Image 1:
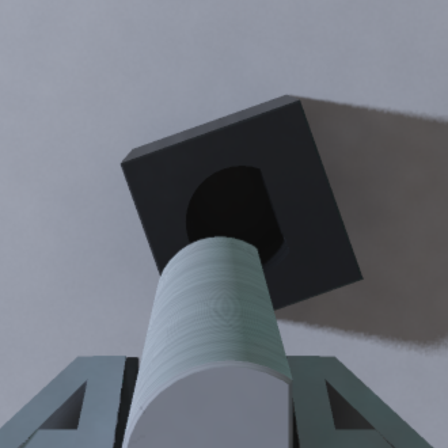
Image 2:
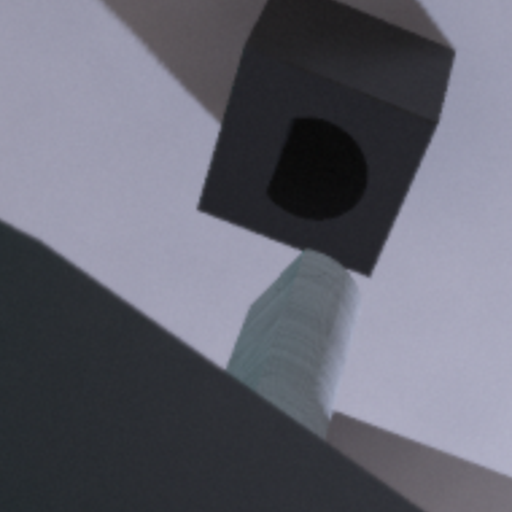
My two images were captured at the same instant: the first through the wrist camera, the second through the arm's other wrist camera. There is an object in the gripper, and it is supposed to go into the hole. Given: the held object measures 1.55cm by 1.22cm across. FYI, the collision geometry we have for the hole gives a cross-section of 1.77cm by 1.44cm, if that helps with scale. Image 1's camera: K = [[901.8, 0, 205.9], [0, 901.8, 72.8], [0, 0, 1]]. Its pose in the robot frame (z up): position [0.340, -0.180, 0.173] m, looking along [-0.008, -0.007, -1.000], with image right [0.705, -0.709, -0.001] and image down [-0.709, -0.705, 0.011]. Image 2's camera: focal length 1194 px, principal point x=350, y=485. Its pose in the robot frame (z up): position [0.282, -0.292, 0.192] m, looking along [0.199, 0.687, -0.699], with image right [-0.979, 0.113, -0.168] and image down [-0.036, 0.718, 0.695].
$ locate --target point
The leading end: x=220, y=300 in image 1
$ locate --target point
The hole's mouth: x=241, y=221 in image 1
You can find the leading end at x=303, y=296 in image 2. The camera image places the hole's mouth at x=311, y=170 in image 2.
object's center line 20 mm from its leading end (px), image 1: x=223, y=353
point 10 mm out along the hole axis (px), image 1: x=244, y=233
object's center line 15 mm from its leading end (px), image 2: x=280, y=366
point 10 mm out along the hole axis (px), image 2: x=298, y=204
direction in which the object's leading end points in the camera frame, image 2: [0.17, -0.69, 0.70]
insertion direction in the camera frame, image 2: [0.17, -0.69, 0.70]
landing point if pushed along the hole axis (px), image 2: x=345, y=170
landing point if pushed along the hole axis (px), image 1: x=217, y=245

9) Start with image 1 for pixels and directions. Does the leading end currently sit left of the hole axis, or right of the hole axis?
left

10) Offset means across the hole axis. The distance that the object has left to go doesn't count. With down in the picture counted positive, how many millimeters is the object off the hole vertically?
3.7 mm

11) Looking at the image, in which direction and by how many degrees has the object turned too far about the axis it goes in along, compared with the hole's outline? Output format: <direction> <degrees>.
clockwise 19.5

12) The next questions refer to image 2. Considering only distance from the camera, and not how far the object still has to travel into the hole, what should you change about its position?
Move it farther from the camera

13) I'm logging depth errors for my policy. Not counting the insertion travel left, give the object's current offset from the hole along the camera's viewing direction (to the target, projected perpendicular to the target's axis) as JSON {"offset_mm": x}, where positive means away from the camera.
{"offset_mm": -2.1}
